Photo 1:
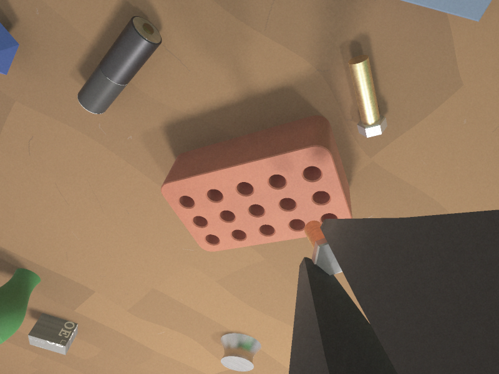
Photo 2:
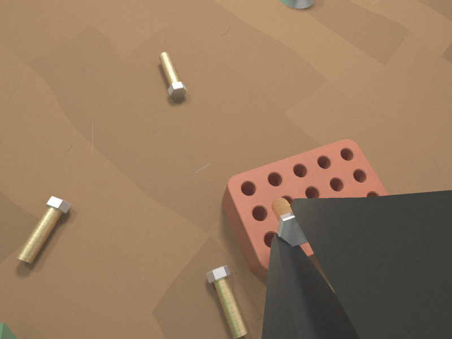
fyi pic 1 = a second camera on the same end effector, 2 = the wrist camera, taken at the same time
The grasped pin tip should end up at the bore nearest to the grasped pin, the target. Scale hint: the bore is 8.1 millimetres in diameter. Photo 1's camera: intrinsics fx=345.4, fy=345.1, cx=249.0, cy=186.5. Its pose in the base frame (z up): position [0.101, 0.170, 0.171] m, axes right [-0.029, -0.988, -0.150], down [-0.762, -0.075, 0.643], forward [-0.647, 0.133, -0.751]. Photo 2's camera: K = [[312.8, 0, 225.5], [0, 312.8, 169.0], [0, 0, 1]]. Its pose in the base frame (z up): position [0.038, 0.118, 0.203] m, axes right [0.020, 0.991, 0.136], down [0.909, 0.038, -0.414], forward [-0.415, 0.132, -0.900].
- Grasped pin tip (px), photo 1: [314, 229]
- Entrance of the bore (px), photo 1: [321, 198]
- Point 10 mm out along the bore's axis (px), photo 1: [321, 213]
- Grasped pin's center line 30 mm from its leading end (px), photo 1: [330, 253]
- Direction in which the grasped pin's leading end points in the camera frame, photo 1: [0.01, -0.14, 0.99]
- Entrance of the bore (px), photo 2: [259, 213]
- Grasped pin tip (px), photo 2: [280, 206]
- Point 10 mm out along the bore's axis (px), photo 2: [264, 207]
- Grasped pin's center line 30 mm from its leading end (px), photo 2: [293, 227]
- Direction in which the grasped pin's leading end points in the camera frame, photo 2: [0.01, -0.14, 0.99]
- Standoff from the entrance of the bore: 23.8 mm
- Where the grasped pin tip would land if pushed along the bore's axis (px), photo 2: [266, 220]
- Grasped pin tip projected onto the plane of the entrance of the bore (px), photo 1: [314, 192]

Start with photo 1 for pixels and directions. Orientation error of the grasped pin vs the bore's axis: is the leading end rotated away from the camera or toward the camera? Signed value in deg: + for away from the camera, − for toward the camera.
+32.0

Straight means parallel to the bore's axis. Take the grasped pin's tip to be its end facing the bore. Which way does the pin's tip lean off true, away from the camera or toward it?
Away

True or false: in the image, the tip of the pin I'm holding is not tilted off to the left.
False

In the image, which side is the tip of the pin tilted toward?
Left

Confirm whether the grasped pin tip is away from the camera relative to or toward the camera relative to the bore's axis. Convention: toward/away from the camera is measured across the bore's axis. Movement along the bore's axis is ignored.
Toward

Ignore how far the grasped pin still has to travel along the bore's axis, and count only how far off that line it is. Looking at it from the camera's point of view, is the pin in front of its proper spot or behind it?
front

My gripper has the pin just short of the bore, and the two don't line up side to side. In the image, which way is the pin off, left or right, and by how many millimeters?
Left, 3.0 mm

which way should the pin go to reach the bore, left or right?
right

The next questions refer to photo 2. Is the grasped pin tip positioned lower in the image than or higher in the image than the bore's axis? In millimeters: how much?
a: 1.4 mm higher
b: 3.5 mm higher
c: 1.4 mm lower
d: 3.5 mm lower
d

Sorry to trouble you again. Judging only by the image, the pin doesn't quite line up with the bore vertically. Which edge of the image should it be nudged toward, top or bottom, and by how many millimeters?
Top, 3.5 mm
